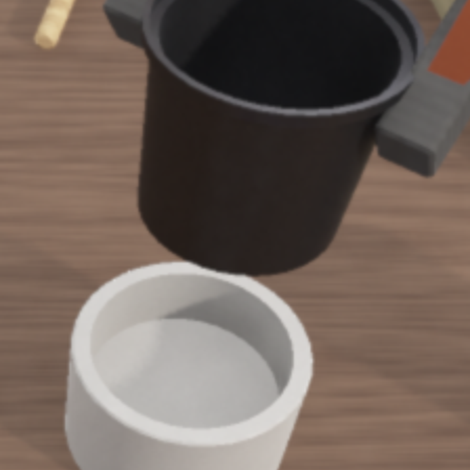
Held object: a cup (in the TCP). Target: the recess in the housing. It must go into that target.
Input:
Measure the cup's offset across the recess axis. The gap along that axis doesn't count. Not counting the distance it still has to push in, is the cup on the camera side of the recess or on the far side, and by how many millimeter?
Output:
On the far side, 7 mm.

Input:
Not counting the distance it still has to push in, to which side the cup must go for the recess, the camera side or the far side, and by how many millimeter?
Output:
To the camera side, 7 mm.

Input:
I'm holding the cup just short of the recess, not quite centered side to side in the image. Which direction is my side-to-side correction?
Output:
Leftward.

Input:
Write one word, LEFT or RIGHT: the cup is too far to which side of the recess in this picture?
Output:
RIGHT

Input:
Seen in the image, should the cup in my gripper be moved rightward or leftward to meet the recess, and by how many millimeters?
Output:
Leftward, 2 mm

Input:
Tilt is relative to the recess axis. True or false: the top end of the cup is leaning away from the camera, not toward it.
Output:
True

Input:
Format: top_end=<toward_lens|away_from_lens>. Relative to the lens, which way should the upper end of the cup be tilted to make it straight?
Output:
top_end=toward_lens
